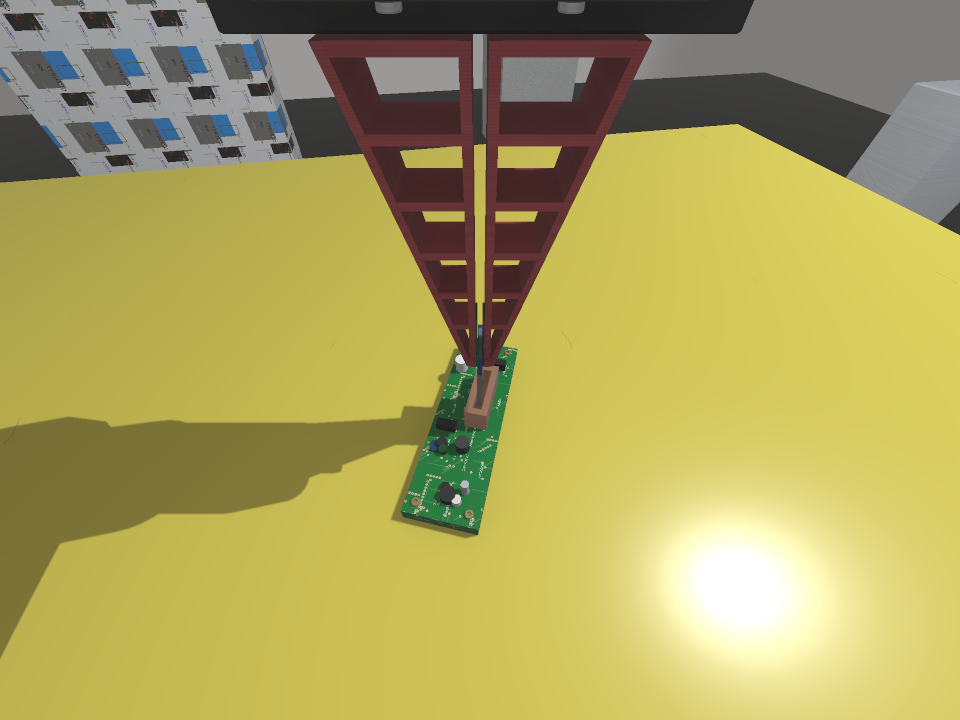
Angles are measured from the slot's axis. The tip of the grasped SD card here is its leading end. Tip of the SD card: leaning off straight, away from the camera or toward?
Toward

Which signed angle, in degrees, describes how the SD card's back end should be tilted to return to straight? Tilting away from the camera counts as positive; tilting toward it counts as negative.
-7.7°

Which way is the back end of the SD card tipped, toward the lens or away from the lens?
Away from the lens

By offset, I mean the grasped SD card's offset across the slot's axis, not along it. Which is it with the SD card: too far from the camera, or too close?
Too close to the camera, 7.3 mm.

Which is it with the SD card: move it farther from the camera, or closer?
Move it farther from the camera, 7.3 mm.

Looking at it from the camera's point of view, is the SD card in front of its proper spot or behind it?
front

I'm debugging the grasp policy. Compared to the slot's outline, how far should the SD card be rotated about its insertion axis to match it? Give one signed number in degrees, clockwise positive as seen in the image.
12.8°

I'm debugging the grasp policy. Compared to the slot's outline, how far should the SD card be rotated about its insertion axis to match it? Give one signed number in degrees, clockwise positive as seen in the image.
12.8°

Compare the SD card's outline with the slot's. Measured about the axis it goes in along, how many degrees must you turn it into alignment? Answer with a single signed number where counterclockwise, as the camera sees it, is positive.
-12.8 degrees

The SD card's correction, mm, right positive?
1.7 mm

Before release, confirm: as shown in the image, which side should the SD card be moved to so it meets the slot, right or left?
Right
